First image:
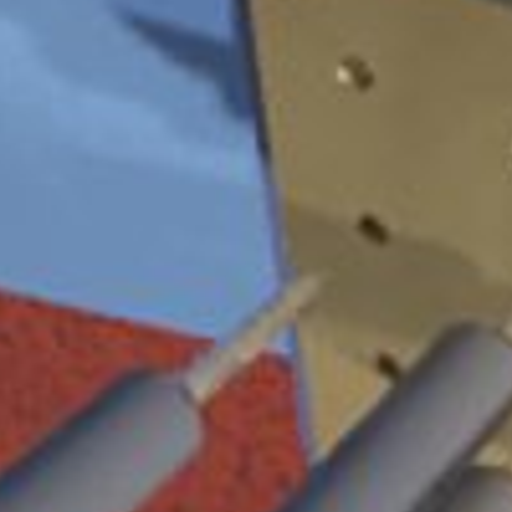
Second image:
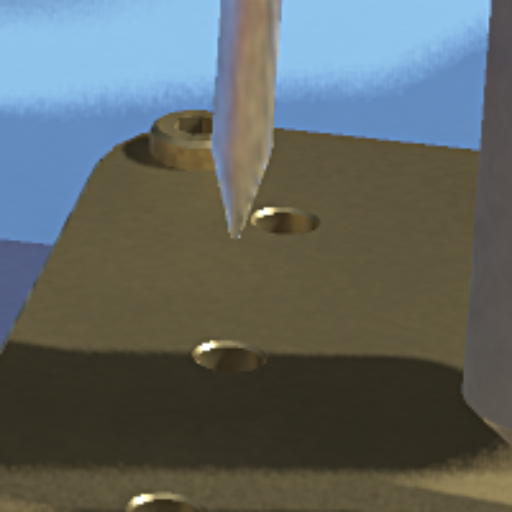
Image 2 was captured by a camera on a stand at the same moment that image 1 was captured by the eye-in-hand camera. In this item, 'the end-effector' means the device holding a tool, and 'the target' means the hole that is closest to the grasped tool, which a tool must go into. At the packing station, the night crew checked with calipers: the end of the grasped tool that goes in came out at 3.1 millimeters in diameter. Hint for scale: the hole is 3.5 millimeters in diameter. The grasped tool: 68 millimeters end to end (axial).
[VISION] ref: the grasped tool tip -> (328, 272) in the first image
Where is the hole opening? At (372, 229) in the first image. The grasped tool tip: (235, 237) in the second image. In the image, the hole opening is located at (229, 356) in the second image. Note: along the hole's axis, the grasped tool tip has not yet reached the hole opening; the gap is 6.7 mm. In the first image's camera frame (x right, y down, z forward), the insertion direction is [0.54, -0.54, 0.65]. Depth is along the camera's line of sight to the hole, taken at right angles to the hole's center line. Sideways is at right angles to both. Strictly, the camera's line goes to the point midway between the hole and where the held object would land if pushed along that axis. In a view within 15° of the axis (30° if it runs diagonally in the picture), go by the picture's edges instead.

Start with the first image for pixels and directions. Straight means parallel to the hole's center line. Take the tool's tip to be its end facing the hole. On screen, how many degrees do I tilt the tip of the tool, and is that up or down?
3°, up
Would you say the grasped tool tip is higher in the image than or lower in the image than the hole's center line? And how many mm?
0 mm
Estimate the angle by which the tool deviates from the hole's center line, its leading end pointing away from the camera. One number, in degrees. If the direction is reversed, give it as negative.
+5
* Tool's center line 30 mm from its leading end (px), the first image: (109, 456)
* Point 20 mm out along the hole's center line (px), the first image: (237, 360)
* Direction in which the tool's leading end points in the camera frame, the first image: [0.53, -0.46, 0.71]
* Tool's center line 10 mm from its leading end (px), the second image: (248, 49)
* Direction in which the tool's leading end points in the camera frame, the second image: [-0.08, 0.92, 0.39]
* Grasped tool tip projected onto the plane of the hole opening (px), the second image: (229, 356)
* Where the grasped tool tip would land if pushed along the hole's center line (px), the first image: (372, 229)
